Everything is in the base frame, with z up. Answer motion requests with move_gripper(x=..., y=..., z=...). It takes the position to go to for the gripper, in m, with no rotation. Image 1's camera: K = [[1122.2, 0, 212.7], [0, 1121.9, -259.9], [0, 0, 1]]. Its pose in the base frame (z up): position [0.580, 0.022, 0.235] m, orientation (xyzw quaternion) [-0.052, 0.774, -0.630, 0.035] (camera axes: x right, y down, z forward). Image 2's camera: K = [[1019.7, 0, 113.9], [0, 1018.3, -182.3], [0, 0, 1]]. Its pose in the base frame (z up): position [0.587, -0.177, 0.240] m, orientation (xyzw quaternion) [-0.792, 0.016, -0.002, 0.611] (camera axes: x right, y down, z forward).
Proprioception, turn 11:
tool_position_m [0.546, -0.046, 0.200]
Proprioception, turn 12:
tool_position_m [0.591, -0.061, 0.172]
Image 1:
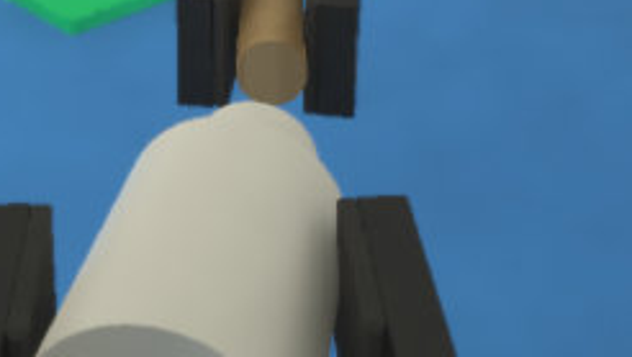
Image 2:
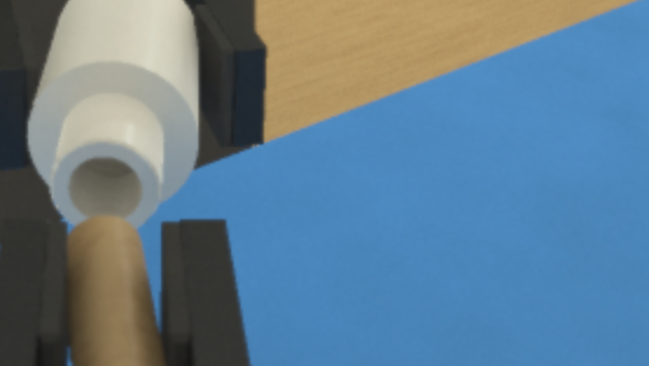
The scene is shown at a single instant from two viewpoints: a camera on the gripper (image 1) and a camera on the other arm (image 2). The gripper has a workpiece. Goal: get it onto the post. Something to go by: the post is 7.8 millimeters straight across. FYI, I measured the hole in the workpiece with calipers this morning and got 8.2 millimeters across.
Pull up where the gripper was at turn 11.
[0.546, -0.046, 0.200]

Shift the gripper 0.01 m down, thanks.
move_gripper(x=0.591, y=-0.061, z=0.162)
